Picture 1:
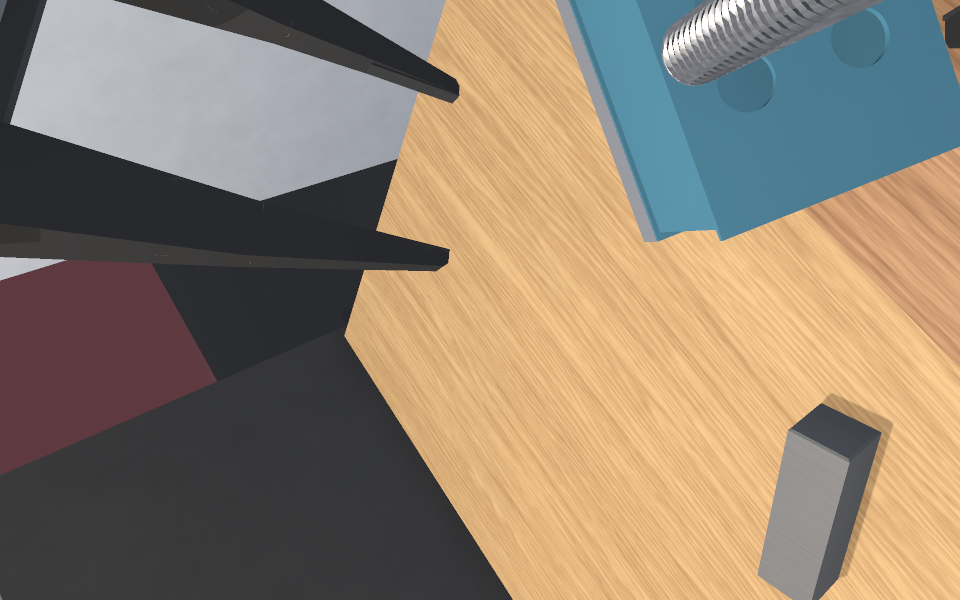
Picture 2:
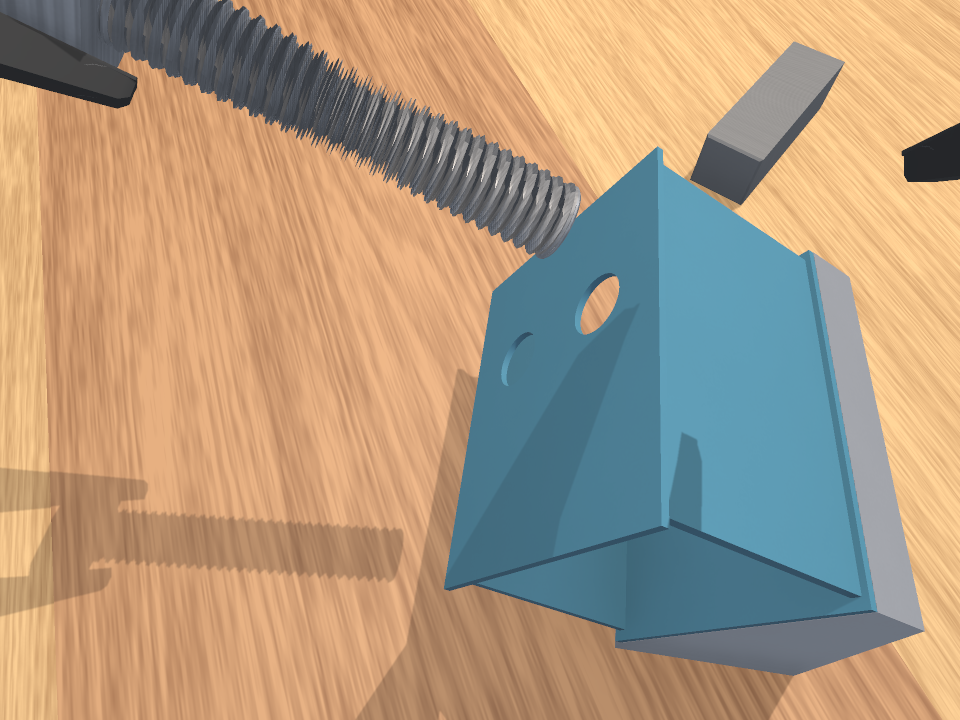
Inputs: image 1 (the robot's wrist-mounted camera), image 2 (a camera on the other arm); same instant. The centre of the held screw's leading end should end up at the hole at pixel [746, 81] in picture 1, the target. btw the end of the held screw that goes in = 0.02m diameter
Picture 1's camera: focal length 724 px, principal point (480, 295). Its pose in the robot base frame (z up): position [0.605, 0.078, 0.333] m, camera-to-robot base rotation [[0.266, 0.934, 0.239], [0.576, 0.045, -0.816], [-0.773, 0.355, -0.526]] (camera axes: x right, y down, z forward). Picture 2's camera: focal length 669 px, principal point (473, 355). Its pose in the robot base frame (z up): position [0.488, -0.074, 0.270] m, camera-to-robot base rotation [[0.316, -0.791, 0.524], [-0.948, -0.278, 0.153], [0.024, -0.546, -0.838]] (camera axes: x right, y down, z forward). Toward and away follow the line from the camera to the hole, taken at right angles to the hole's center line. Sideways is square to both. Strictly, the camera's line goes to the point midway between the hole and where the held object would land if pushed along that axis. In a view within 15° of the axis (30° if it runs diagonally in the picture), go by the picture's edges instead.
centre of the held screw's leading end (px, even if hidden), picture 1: (692, 52)
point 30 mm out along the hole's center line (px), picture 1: (789, 59)
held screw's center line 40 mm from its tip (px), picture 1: (768, 7)
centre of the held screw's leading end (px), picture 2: (559, 223)
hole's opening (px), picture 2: (596, 303)
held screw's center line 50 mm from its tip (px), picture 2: (369, 125)
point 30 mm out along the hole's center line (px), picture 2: (515, 260)
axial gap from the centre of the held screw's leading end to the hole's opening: 36 mm
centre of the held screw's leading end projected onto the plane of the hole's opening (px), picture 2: (667, 286)
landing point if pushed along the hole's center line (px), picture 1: (655, 80)
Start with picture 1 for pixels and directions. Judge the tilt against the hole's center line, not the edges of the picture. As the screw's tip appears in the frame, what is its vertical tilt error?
Tip tilted up
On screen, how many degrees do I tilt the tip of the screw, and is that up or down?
3°, down
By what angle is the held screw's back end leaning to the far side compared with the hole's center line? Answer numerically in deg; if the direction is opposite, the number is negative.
5
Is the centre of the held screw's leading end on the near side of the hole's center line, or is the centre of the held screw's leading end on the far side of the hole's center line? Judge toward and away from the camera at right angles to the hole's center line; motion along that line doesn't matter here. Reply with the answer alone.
near side
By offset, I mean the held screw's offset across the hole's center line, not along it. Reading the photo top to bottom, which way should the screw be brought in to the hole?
Toward the bottom
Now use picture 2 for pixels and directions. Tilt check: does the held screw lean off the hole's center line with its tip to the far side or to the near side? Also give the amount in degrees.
near side, 5°
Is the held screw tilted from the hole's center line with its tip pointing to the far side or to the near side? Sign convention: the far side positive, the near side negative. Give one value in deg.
-5
